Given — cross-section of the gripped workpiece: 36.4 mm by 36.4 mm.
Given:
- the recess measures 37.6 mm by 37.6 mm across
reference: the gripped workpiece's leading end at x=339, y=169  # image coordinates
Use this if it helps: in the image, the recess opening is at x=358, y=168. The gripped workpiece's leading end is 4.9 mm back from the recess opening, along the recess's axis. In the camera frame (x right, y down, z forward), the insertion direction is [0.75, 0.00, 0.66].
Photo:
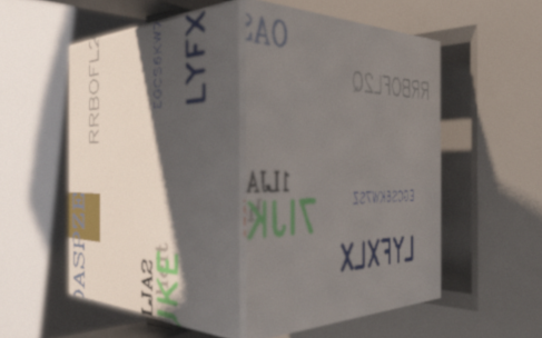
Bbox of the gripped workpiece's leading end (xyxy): [261, 46, 439, 293]
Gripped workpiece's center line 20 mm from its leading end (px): x=252, y=170
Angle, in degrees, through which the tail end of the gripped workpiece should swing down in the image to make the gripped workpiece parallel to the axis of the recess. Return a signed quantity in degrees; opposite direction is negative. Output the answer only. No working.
0
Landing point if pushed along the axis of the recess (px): x=357, y=169
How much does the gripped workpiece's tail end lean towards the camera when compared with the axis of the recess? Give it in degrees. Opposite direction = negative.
0
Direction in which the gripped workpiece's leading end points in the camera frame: [0.75, 0.00, 0.66]
